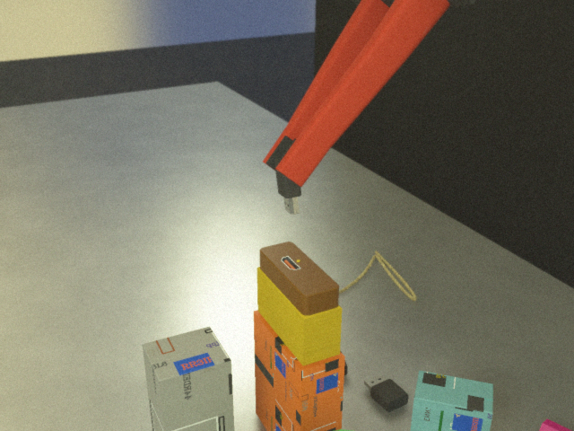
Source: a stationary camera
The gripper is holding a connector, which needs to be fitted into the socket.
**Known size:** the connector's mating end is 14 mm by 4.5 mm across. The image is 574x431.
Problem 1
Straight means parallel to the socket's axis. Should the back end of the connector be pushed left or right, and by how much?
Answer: Right, 7°
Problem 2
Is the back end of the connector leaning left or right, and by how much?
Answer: Left, 7°
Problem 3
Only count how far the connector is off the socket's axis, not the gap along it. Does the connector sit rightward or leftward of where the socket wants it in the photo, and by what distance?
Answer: Rightward, 0.9 mm
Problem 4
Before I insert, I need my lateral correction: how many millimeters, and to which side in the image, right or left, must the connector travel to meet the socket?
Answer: 0.9 mm, left
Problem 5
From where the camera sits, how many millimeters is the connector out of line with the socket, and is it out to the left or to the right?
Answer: 0.9 mm, to the right
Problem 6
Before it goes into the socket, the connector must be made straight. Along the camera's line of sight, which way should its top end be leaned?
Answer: Toward the camera
